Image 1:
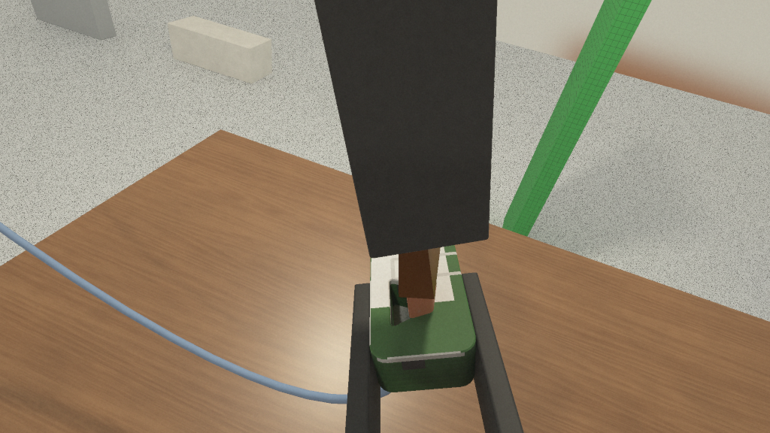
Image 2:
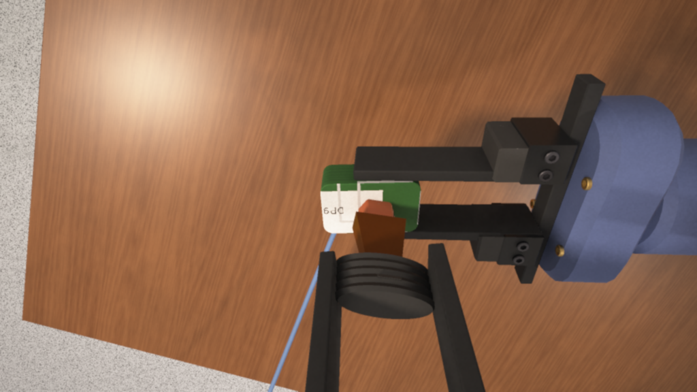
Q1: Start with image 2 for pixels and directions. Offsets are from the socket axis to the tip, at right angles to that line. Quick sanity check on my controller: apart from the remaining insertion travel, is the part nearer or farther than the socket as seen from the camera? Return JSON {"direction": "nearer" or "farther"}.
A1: {"direction": "nearer"}

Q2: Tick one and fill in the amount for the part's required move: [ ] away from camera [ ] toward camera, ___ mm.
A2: Away from camera, 6 mm

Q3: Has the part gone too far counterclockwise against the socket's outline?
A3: No
